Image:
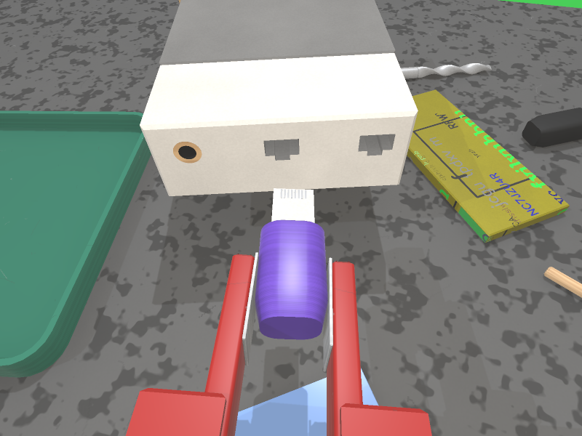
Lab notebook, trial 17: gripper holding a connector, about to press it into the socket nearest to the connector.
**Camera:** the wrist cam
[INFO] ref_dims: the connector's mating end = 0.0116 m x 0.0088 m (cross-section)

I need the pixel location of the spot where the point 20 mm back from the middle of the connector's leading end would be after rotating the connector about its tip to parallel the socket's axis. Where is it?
(296, 251)
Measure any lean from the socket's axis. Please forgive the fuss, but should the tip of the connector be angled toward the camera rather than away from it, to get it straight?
Yes
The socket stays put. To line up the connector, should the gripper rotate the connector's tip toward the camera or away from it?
Rotate the tip 2° toward the camera.
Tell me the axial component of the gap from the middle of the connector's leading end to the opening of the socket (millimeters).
24.2 mm
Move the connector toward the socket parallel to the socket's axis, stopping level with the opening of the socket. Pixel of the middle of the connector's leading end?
(290, 143)
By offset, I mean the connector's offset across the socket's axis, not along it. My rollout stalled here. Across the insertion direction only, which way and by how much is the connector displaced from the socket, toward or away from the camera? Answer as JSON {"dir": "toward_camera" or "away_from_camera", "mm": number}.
{"dir": "toward_camera", "mm": 1.6}
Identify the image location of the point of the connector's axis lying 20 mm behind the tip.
(292, 250)
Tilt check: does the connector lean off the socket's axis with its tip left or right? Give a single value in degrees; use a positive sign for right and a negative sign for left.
3
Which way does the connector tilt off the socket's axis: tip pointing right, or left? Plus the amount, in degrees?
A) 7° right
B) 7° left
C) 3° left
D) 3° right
D
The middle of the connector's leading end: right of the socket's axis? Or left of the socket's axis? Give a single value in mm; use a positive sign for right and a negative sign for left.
3.0
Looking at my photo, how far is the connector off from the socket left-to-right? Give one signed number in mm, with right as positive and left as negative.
+3.0 mm
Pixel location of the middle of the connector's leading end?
(293, 196)
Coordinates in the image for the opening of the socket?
(281, 147)
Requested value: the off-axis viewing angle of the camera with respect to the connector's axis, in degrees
45°
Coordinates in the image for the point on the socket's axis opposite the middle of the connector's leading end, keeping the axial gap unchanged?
(283, 200)
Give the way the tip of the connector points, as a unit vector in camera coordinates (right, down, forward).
[0.02, -0.75, 0.66]
